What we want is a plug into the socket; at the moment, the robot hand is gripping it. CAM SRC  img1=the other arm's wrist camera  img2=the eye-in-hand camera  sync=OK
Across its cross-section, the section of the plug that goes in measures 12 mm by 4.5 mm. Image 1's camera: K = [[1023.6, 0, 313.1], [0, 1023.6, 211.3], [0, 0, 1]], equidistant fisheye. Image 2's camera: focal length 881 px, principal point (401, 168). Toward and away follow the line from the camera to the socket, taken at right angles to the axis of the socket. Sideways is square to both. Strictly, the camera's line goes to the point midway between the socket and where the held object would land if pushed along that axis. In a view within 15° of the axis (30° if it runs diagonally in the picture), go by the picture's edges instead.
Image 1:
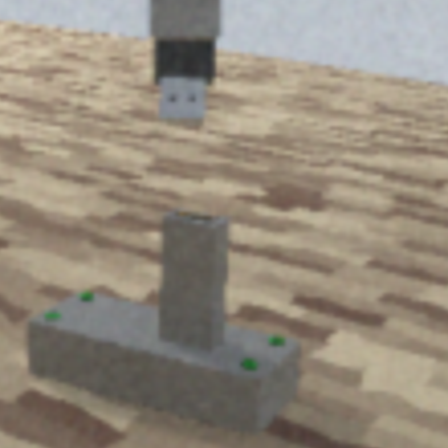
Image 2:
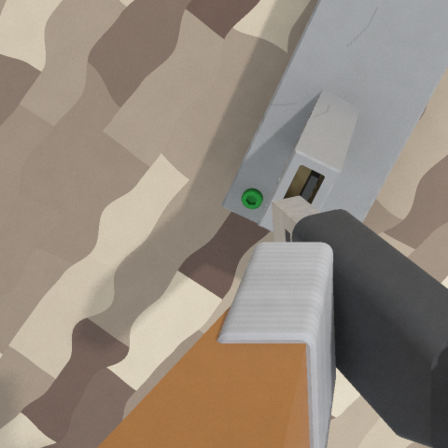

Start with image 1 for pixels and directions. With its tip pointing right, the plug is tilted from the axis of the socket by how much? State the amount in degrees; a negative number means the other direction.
1

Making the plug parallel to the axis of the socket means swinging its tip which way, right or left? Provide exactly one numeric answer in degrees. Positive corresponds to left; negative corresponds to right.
1

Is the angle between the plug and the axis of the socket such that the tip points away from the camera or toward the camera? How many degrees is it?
Toward, 33°

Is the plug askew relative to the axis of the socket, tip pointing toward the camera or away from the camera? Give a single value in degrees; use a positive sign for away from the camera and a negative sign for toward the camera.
-33

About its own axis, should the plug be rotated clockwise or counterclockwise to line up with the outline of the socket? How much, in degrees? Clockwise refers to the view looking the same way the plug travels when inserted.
Clockwise, 27°

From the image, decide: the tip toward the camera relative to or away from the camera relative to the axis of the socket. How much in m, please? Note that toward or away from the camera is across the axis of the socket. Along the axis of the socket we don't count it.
Away, 0.0027 m

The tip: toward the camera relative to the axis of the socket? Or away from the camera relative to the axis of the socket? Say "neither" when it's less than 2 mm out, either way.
Away

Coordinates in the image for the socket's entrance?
(196, 216)

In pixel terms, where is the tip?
(181, 122)

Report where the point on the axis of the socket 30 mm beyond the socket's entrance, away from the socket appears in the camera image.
(201, 106)

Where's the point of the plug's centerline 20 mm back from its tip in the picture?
(184, 53)

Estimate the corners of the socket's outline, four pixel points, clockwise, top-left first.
(172, 215), (180, 211), (220, 218), (212, 222)

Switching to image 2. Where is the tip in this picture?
(287, 236)

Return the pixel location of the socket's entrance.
(298, 199)

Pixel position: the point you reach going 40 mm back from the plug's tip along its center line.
(433, 371)

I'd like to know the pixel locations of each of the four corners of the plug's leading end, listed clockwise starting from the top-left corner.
(270, 200), (300, 194), (303, 269), (275, 276)

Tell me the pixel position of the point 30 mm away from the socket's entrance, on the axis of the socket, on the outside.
(264, 283)

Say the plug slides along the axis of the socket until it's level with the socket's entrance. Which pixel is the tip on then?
(312, 172)

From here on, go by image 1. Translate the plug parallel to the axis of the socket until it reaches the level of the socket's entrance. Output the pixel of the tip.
(177, 213)

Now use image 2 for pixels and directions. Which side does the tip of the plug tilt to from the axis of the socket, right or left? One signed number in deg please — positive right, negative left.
-30

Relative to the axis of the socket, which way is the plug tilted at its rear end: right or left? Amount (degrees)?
Right, 30°
